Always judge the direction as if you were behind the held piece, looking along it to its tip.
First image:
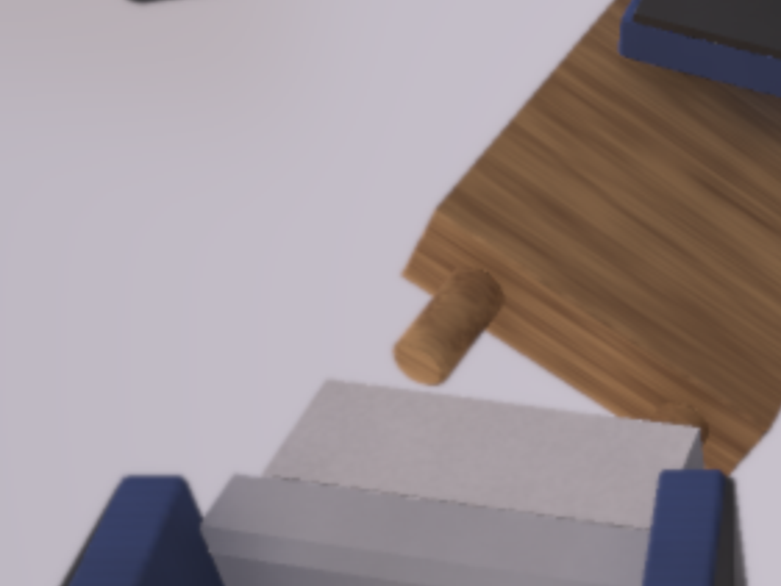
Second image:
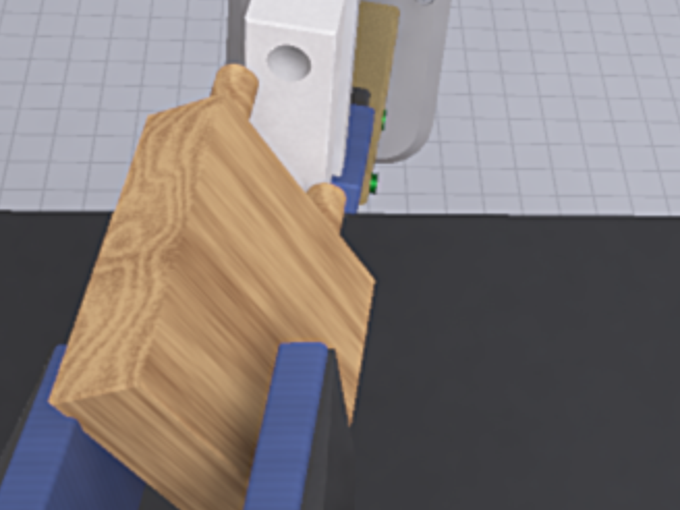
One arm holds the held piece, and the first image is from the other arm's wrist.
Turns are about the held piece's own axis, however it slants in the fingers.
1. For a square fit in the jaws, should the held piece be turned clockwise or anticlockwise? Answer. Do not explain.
Clockwise

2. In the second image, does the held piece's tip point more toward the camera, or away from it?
Away
